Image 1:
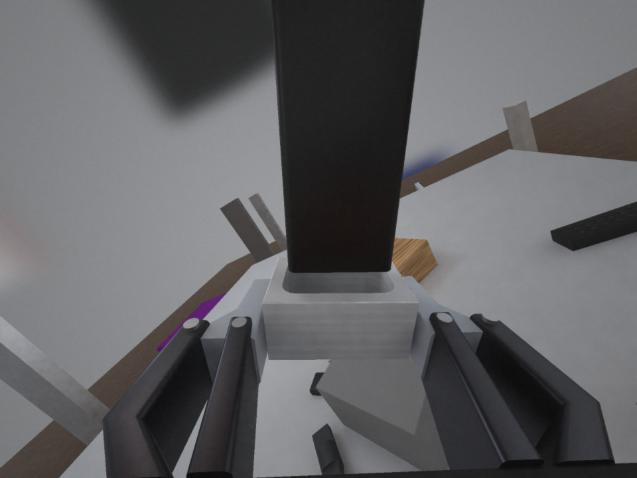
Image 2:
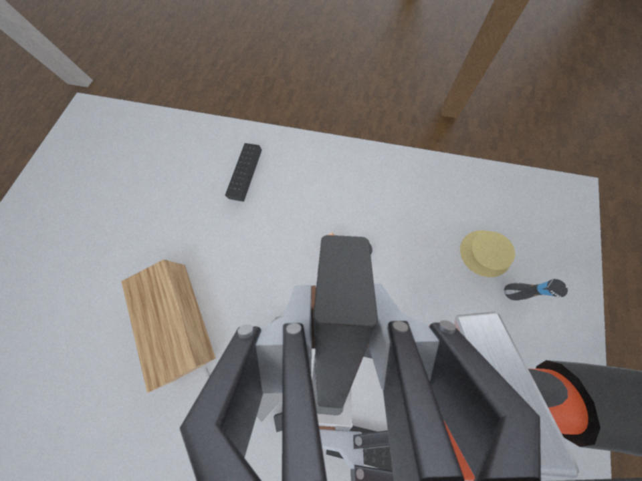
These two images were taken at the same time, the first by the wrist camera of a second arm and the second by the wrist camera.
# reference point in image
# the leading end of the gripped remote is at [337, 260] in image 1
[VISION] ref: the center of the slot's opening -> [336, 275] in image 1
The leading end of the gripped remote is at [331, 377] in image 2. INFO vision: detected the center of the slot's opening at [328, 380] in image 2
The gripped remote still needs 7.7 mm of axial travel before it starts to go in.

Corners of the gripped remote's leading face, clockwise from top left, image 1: [292, 251], [379, 250], [392, 272], [287, 273]
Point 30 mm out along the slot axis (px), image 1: [338, 200]
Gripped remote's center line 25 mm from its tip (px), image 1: [339, 194]
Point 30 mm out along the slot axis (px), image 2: [329, 367]
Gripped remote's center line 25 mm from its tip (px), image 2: [333, 366]
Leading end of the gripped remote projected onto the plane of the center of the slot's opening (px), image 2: [331, 380]
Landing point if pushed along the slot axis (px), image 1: [337, 278]
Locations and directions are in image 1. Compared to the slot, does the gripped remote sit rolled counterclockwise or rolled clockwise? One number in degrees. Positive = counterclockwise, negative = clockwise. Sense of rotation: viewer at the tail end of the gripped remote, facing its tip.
0.0
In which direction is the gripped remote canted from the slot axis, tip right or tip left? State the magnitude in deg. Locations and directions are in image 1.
0.2 degrees right
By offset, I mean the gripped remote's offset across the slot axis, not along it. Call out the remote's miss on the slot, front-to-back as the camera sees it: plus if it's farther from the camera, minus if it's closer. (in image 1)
-2.3 mm
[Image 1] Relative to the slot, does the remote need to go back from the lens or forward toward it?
Back from the lens, 2.3 mm.
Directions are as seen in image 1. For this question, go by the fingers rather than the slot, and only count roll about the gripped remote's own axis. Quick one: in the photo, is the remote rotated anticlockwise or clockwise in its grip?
It's rotated clockwise in its grip.
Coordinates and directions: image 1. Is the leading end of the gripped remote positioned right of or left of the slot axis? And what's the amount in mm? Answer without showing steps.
0.3 mm right
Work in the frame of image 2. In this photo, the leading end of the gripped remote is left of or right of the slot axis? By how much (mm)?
2.3 mm right
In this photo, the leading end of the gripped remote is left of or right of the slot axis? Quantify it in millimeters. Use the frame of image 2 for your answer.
2.3 mm right
